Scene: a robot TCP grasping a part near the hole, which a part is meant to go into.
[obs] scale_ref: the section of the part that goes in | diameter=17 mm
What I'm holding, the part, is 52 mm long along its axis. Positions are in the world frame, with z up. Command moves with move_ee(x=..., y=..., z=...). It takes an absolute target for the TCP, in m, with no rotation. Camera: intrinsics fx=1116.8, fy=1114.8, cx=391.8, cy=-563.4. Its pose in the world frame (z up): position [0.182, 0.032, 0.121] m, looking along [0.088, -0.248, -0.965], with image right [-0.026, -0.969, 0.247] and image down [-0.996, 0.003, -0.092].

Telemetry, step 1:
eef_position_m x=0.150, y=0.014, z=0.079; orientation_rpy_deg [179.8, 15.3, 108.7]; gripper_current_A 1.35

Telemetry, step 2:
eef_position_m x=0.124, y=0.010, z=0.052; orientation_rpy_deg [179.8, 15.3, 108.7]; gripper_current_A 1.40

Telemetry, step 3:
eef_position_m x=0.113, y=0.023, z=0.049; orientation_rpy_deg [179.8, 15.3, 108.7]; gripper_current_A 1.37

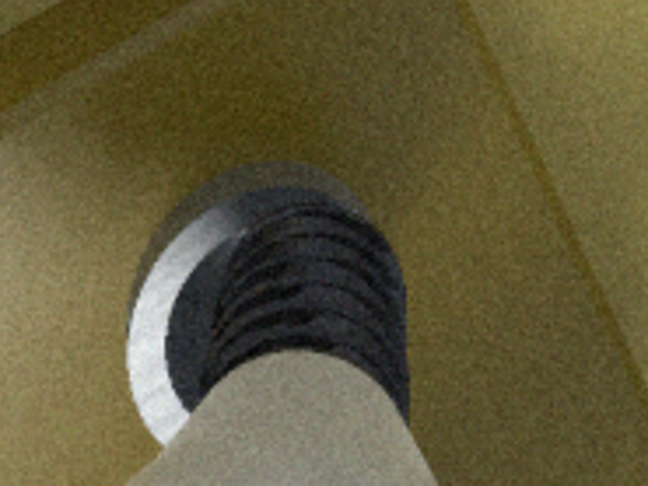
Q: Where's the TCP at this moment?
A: x=0.113, y=0.023, z=0.049
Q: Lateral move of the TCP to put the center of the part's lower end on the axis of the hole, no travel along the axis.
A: move_ee(x=0.108, y=0.027, z=0.049)
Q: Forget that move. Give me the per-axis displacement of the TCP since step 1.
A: x=-0.037, y=0.009, z=-0.030
